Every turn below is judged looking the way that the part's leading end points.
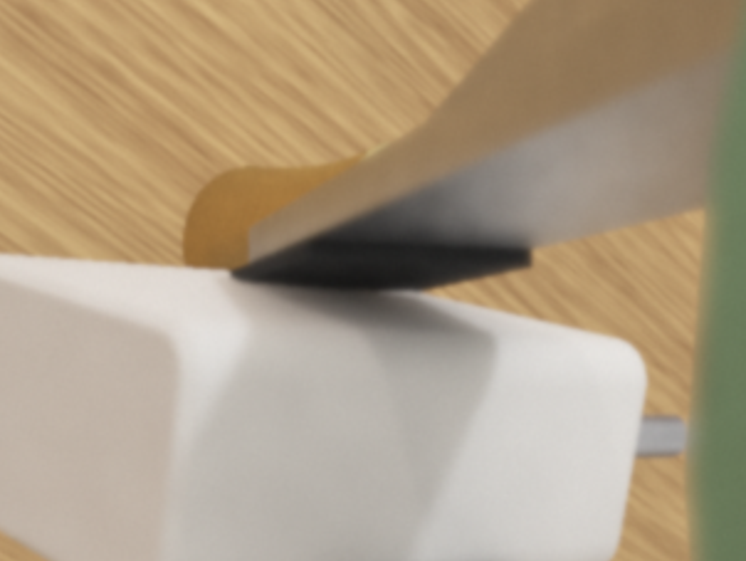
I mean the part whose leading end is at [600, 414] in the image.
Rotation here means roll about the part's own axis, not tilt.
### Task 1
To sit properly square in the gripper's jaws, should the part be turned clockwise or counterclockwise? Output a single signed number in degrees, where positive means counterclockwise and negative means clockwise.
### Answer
13
